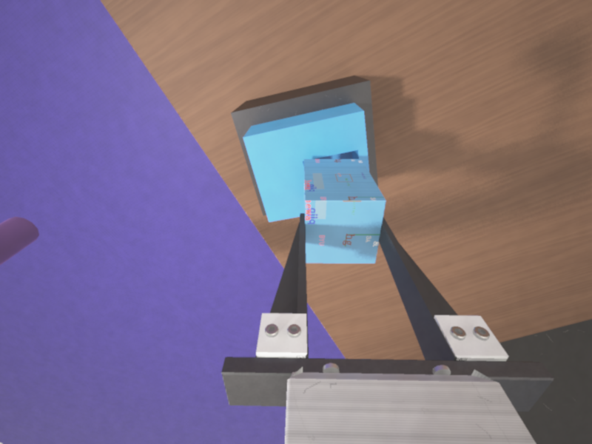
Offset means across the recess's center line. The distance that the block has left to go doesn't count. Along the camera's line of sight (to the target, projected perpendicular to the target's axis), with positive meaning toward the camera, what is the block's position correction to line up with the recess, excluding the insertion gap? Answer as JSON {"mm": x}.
{"mm": -1.6}
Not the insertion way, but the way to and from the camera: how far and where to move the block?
1.6 mm farther from the camera
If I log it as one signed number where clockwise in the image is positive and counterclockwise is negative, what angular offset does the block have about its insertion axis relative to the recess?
12°
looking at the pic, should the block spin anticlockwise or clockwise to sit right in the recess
anticlockwise
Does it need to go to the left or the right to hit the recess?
right
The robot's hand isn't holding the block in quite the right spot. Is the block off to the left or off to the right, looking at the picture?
It's off to the left.
